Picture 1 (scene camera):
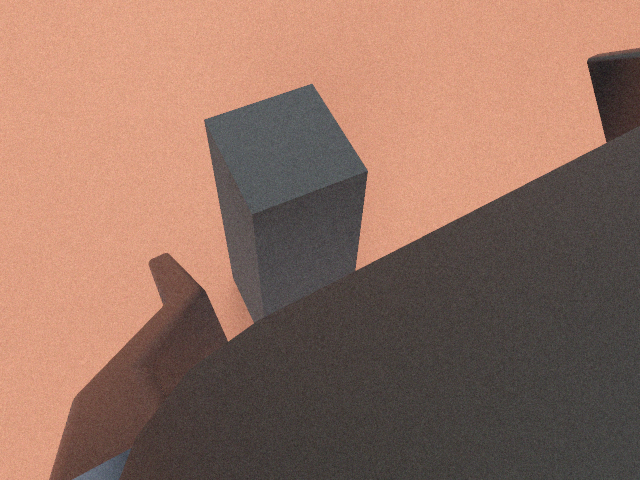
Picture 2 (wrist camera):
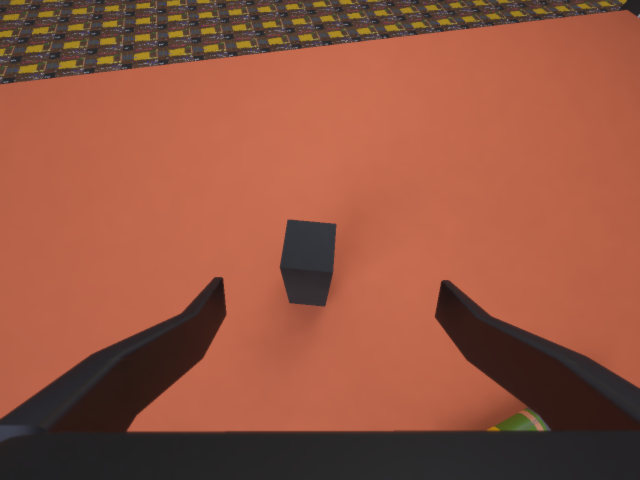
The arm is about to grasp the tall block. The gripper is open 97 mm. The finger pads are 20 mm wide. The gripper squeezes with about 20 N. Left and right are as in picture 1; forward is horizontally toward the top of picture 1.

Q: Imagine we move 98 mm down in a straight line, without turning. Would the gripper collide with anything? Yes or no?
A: Yes
